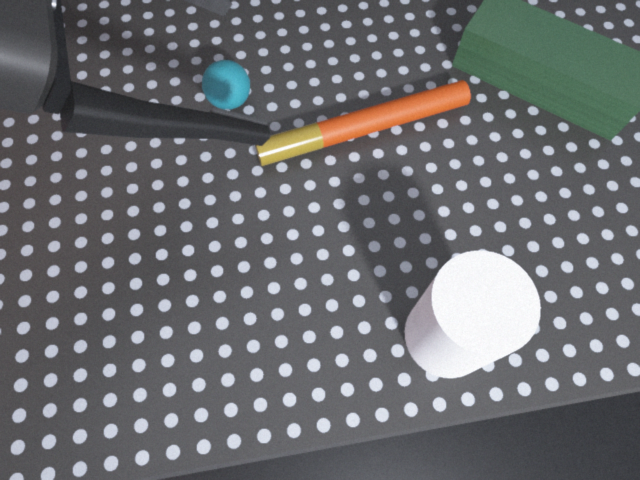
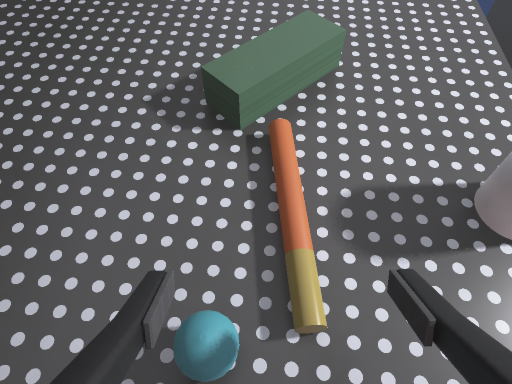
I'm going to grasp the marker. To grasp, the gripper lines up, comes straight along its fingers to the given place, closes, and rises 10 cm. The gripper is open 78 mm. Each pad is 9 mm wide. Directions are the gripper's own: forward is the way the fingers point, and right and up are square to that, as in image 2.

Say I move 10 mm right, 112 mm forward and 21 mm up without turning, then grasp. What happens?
It's held firmly, and lifts cleanly.

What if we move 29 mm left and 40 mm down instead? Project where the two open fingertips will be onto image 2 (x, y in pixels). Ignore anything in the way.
(107, 372) and (305, 371)

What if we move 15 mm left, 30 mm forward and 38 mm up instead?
(147, 165) and (333, 164)
